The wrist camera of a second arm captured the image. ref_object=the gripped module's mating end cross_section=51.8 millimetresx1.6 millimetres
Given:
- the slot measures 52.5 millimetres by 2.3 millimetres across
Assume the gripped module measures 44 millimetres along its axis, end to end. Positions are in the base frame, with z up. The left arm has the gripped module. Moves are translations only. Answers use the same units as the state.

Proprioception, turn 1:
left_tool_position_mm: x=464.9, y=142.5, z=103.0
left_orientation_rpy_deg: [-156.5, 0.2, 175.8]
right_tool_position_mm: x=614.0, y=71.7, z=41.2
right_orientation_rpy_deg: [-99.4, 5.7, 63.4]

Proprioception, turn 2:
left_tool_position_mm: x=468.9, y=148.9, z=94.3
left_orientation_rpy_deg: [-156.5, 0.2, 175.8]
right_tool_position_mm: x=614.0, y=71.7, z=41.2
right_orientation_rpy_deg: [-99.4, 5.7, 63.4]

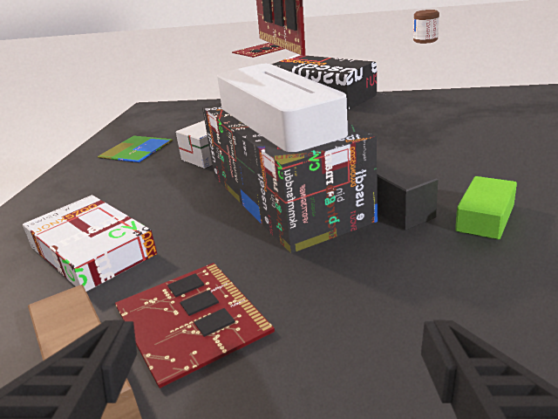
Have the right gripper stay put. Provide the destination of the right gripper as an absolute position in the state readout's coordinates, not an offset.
x=614.0, y=71.7, z=41.2
